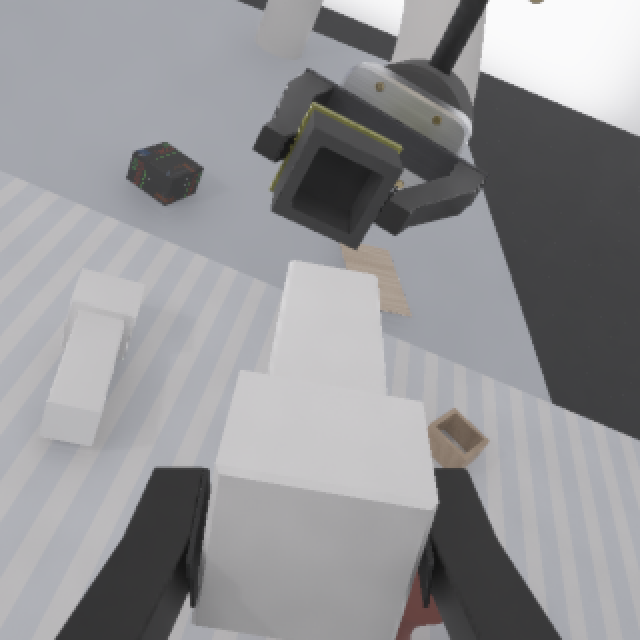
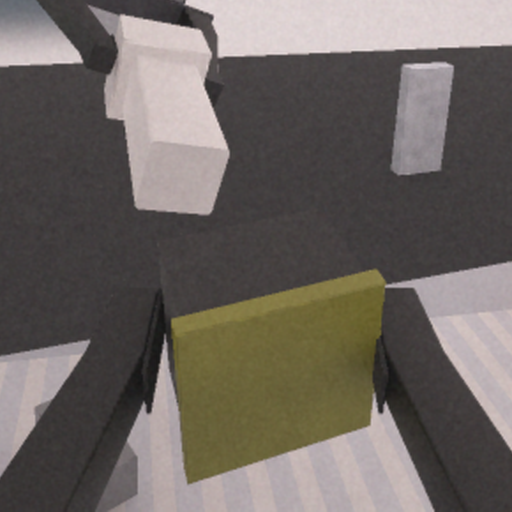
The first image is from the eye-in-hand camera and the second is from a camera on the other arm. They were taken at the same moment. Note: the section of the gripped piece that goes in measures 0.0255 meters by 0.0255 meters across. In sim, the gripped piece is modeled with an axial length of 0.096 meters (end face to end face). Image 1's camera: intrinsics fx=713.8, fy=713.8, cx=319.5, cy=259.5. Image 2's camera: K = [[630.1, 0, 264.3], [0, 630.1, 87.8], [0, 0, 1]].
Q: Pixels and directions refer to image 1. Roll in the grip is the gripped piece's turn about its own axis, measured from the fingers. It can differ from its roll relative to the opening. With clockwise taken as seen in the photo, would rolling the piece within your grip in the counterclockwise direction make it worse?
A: No
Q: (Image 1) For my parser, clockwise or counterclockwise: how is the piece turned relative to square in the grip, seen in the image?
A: clockwise
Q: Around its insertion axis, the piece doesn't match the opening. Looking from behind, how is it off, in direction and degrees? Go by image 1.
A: Counter-clockwise by 17°
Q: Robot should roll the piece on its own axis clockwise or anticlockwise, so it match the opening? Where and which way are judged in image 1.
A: clockwise
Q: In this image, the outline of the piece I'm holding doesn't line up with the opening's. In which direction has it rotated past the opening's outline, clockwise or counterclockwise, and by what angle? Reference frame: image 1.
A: Counterclockwise, 17°.
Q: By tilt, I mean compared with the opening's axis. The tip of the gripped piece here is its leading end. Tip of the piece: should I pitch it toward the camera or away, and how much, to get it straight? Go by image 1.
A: Toward, 3°
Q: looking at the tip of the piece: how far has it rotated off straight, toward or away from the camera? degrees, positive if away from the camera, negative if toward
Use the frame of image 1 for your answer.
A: +3°
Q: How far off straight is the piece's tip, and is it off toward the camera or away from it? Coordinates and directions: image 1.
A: 3°, away from the camera
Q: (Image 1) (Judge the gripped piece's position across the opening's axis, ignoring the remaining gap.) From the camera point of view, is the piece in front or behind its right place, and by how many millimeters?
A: Behind, 10.4 mm
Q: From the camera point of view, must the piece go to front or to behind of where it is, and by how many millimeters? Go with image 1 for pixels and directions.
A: To front, 10.4 mm
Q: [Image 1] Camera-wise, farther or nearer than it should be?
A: Farther
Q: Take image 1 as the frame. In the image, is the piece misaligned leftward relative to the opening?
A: Yes
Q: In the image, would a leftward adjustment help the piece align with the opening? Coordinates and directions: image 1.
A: No
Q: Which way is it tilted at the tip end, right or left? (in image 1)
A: right
